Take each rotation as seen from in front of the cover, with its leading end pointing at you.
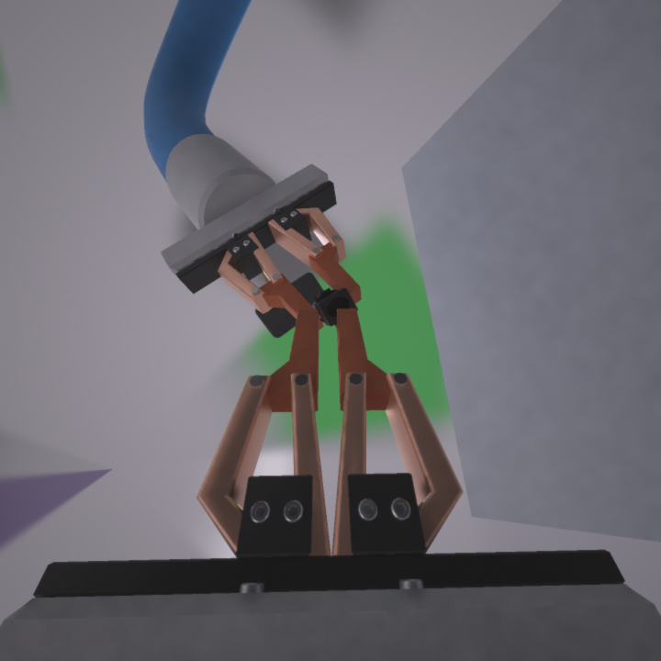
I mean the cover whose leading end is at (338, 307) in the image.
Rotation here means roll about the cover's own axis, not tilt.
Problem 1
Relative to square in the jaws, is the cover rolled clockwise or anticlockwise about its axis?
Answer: Clockwise
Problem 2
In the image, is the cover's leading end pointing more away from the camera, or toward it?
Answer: Toward
